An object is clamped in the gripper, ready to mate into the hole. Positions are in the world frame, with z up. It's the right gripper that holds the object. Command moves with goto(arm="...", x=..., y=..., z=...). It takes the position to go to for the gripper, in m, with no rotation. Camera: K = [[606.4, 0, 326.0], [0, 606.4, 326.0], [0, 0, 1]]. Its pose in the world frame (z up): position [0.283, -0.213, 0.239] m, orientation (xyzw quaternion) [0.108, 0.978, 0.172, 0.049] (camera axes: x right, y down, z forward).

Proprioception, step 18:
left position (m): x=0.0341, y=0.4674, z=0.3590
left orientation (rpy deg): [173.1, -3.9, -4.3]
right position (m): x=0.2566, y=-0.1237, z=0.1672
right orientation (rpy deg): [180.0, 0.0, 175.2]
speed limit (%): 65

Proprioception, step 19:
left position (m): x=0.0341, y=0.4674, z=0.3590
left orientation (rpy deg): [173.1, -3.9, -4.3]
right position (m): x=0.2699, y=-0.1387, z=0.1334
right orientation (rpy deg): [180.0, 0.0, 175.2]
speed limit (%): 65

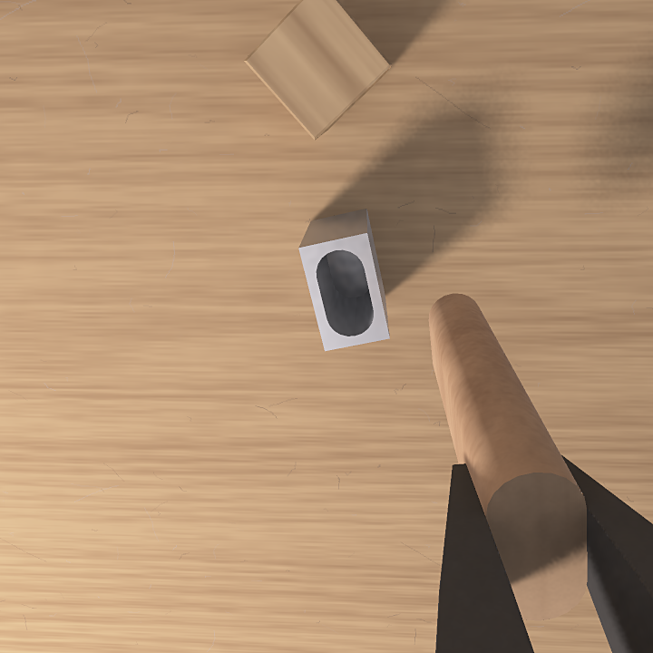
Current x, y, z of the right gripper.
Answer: x=0.2699, y=-0.1387, z=0.1334
